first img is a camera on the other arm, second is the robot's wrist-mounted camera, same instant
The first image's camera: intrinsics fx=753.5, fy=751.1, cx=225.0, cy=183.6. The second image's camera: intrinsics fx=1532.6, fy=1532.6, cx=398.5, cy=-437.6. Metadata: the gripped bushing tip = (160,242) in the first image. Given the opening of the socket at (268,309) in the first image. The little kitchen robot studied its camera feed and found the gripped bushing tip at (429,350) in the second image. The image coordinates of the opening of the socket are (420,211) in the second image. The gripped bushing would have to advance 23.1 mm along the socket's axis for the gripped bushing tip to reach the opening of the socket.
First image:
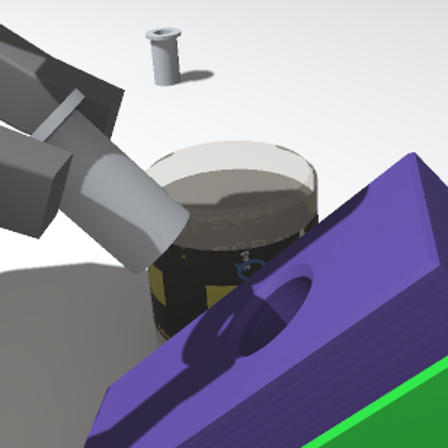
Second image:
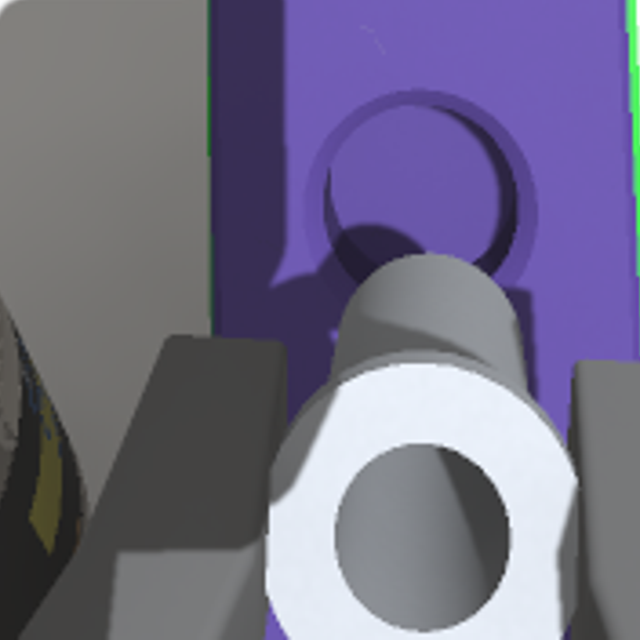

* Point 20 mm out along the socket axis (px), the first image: (190,238)
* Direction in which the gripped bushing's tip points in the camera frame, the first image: [0.71, 0.67, 0.22]
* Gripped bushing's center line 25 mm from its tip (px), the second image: (423,505)
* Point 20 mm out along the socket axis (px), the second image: (415,283)
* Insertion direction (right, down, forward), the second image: [0.03, 0.13, 0.99]
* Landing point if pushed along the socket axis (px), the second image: (433,255)
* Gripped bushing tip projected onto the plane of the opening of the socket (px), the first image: (252,324)
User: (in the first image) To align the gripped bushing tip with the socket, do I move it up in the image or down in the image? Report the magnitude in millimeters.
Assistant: Up, 4 mm
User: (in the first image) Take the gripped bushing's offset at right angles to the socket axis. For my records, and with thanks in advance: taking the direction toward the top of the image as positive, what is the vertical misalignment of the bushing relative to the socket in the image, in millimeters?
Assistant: -4 mm
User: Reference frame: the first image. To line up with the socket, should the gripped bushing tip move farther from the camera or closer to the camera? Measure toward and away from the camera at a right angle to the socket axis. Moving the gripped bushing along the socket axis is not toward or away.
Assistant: Closer
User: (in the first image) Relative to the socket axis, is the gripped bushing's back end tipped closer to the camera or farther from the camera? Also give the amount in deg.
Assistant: 0°
